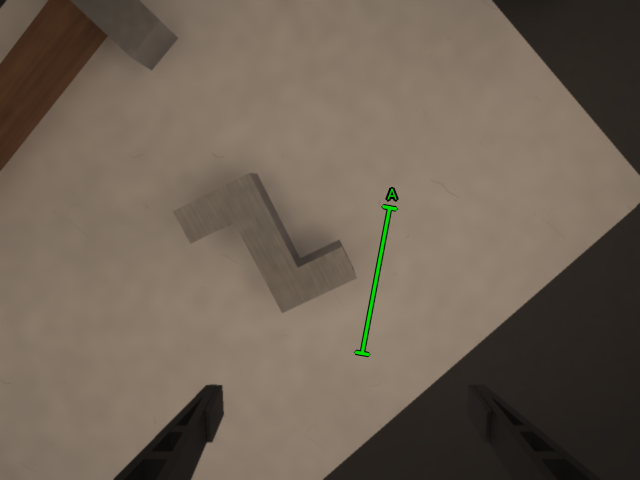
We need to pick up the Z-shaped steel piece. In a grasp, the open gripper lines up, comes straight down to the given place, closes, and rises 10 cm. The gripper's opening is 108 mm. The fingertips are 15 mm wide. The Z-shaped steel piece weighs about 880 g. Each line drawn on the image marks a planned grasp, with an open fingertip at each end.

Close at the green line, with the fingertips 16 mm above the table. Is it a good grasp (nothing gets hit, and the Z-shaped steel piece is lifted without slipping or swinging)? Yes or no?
No
